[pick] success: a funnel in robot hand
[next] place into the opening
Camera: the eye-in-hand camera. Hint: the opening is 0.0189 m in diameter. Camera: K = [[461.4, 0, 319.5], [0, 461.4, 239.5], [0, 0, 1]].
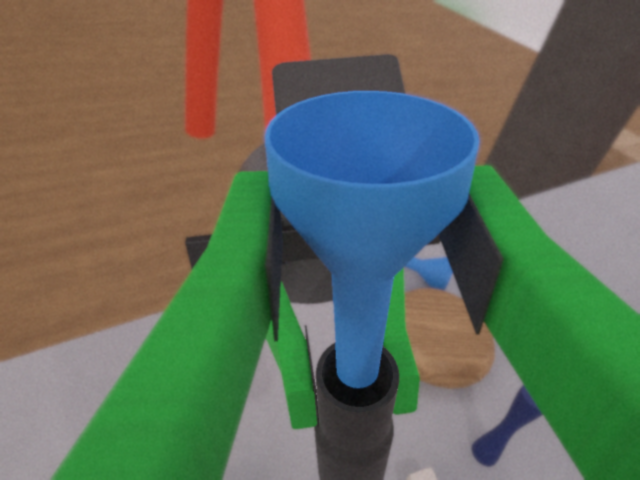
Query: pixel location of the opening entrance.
[357, 372]

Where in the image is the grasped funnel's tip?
[357, 369]

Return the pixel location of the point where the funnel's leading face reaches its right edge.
[378, 371]

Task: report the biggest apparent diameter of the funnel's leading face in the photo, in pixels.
41 px

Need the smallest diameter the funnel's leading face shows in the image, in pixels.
35 px

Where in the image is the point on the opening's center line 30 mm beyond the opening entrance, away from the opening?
[361, 306]

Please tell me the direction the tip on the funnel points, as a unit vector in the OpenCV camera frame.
[0.02, 0.78, 0.63]

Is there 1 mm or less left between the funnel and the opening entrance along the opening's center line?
yes

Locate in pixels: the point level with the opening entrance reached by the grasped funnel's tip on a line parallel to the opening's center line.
[357, 371]

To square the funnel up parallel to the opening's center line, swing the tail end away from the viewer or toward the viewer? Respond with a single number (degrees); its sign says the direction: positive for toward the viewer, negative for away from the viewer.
7

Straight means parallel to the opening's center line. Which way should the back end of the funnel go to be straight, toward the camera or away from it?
Toward the camera, by 7°.

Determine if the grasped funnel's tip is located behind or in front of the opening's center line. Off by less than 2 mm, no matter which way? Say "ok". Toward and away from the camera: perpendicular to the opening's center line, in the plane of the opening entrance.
ok

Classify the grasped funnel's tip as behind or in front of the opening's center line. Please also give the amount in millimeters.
behind, 0.4 mm
